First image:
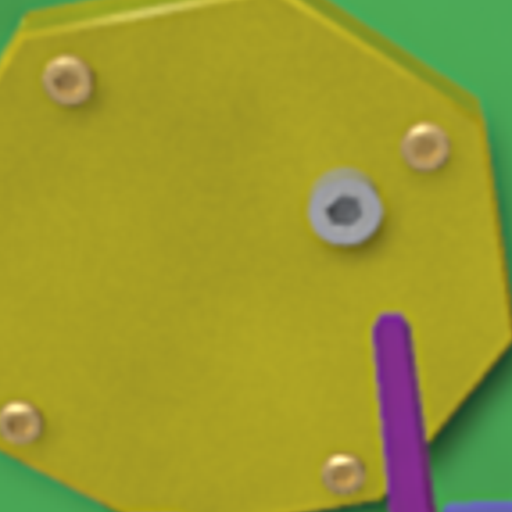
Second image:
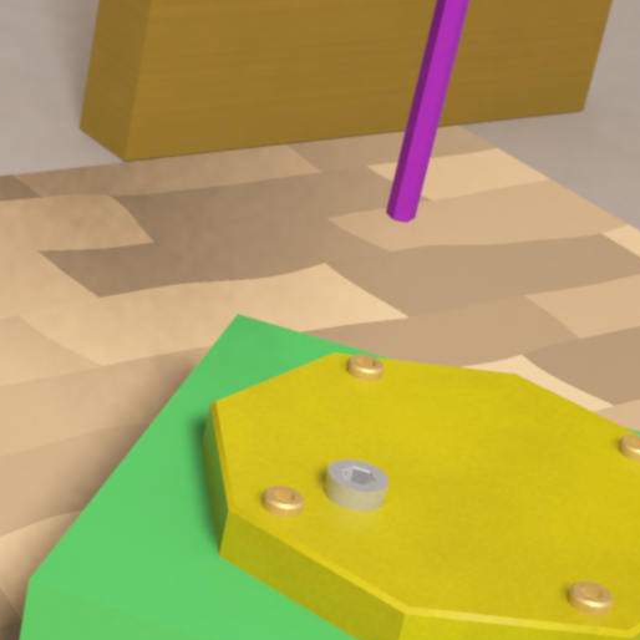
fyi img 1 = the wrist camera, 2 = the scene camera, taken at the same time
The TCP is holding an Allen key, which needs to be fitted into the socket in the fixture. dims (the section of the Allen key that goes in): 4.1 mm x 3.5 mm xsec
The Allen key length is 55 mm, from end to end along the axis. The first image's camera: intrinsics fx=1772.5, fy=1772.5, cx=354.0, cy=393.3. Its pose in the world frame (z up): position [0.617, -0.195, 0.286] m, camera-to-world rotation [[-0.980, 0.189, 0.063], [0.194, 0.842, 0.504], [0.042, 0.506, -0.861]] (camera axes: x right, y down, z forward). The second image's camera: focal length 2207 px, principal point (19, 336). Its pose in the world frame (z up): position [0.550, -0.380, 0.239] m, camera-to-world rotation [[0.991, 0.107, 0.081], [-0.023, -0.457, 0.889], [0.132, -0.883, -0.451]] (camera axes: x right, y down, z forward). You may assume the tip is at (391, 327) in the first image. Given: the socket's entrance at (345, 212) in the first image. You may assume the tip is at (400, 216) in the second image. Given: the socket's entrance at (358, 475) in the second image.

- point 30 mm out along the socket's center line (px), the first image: (355, 323)
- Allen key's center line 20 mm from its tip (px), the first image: (402, 420)
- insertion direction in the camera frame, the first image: [-0.04, -0.51, 0.86]
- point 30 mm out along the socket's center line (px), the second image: (401, 293)
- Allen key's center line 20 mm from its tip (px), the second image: (433, 81)
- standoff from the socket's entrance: 44 mm
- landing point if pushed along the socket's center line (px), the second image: (335, 495)
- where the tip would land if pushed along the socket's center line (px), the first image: (369, 158)
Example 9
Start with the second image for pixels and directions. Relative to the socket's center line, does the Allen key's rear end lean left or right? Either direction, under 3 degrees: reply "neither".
neither
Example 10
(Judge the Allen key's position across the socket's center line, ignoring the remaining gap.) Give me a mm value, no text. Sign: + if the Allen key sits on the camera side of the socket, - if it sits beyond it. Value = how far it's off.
7
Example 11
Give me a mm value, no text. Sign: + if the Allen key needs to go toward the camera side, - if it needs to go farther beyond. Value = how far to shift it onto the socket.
-7
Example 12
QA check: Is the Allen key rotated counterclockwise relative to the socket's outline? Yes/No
Yes
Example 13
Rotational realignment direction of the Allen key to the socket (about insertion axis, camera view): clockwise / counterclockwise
clockwise
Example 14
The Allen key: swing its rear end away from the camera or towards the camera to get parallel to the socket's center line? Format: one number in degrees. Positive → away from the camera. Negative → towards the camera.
3
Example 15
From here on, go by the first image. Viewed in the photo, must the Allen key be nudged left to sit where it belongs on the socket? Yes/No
Yes
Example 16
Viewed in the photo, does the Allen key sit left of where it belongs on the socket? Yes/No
No
